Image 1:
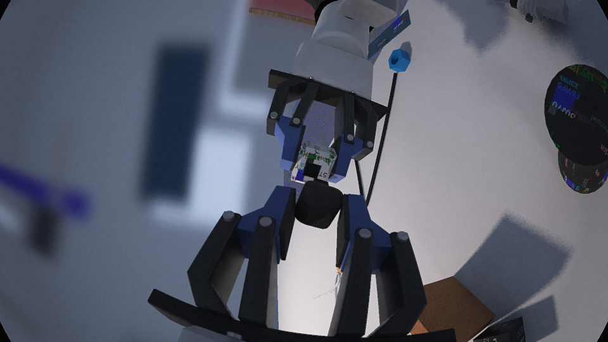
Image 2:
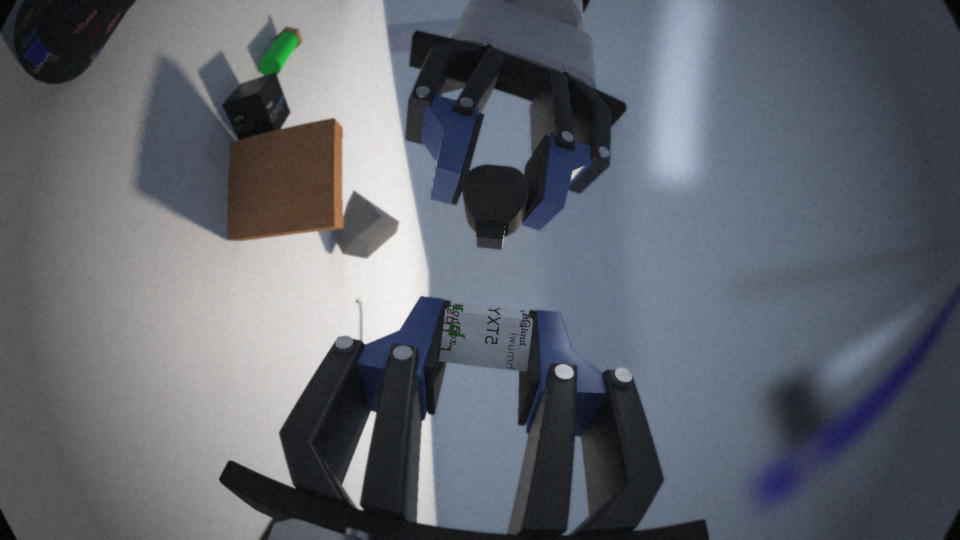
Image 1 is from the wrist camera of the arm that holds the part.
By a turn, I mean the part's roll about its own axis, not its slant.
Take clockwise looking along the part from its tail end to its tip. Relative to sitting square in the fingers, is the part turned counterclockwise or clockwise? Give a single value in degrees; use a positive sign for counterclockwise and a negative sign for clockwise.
-16
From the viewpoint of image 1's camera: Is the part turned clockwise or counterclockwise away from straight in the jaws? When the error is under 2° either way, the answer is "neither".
clockwise
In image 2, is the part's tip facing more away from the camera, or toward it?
toward
